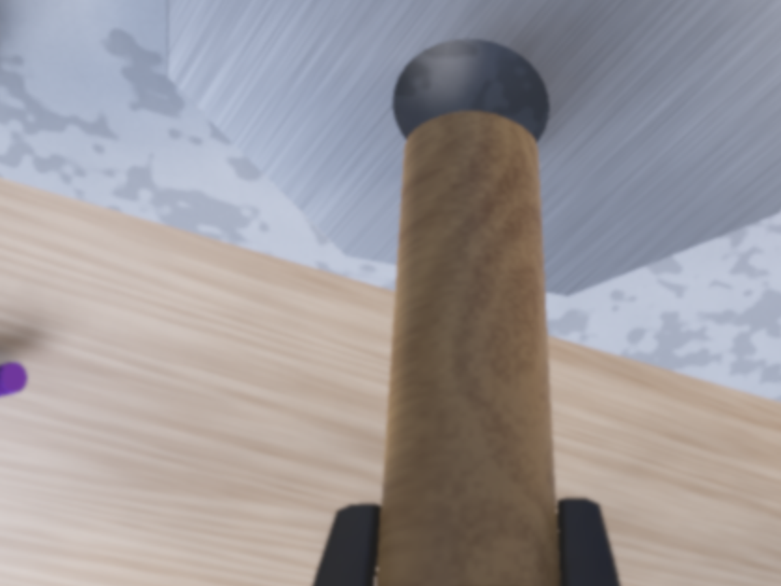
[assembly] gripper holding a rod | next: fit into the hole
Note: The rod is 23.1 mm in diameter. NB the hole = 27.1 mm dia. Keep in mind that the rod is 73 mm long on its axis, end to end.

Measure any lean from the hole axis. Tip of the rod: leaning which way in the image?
Left
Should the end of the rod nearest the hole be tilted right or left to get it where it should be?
right
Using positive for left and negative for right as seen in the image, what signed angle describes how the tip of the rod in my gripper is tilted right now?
2°
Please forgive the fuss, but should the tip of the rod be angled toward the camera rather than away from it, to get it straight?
No
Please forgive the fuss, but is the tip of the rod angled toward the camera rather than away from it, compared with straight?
Yes
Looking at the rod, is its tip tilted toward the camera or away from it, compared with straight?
toward
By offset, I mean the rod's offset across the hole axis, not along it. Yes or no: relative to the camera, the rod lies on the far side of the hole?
Yes
